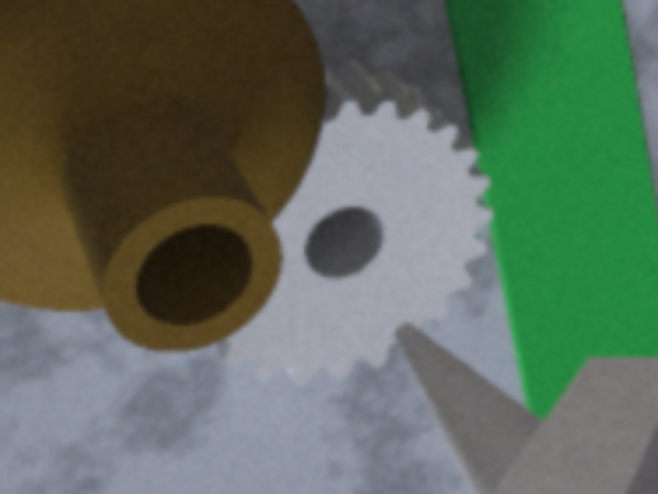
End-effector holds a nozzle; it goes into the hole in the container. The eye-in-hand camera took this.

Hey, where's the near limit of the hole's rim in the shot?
[170, 234]

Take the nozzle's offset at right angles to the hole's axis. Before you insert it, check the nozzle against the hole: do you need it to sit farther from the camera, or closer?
Farther

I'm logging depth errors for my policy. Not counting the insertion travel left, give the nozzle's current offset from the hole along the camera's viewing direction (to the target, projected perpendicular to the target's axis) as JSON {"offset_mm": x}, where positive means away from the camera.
{"offset_mm": -1.8}

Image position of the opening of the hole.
[195, 275]

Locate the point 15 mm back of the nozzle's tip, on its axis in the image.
[502, 448]

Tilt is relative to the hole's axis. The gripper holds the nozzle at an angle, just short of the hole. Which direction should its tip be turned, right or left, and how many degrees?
Right, 3 degrees

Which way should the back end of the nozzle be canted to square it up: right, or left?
It should be canted left.

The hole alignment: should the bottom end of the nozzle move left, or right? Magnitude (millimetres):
left, 8.7 mm

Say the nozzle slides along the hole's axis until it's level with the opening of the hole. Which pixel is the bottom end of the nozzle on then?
[303, 186]

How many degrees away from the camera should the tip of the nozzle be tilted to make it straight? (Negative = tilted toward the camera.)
3°

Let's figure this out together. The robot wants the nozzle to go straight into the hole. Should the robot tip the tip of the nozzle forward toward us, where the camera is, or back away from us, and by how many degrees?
Back away from us, 3 degrees.

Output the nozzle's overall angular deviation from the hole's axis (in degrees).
4°
